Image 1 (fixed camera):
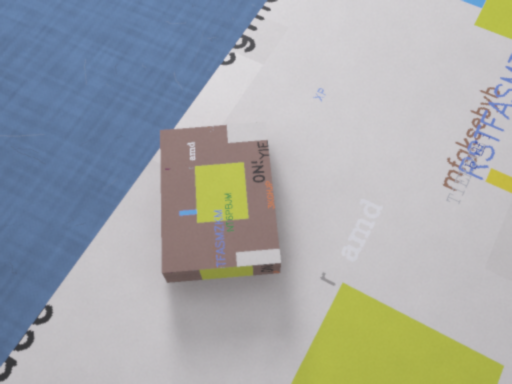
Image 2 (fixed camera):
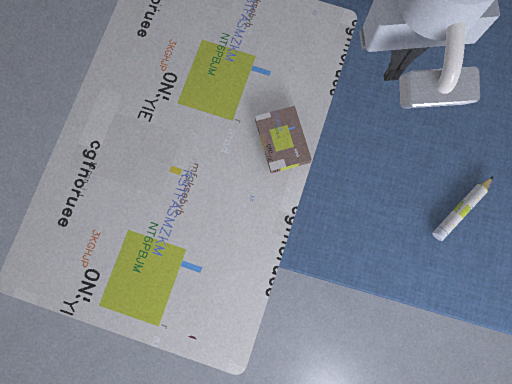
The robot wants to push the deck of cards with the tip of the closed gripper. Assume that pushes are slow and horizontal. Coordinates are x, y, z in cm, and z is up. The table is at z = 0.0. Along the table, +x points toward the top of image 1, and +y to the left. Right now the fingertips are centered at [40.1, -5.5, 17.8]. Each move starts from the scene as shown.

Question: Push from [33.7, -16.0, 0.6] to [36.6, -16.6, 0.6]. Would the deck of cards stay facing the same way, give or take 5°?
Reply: Yes.

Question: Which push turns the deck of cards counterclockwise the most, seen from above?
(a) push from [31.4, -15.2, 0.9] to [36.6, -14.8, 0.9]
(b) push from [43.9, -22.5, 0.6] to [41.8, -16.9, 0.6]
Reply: (b)

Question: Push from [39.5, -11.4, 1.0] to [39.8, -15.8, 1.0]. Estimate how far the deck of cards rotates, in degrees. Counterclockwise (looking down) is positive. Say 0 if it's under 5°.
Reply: 0

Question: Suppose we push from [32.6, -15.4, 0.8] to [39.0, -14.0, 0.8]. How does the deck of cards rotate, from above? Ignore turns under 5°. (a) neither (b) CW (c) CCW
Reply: b

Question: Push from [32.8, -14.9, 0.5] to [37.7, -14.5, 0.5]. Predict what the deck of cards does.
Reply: It slides, and turns clockwise by about 15° (seen from above).

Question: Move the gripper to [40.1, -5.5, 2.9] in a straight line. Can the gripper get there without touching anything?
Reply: Yes

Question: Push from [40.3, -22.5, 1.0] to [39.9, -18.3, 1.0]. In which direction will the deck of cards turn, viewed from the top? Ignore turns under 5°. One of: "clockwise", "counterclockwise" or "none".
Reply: none

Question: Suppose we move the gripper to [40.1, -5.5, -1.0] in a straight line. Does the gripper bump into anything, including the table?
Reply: Yes.

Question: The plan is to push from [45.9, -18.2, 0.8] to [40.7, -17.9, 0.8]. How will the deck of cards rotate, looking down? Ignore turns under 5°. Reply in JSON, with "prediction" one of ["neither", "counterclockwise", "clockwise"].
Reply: {"prediction": "clockwise"}

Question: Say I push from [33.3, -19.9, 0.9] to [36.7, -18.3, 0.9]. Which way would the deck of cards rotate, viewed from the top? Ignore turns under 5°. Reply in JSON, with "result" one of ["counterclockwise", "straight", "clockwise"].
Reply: {"result": "straight"}

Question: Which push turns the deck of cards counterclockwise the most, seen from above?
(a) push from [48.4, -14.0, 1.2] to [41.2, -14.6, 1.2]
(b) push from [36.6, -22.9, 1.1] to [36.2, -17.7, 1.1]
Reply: (a)

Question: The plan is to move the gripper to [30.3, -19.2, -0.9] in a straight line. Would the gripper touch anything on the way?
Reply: Yes.
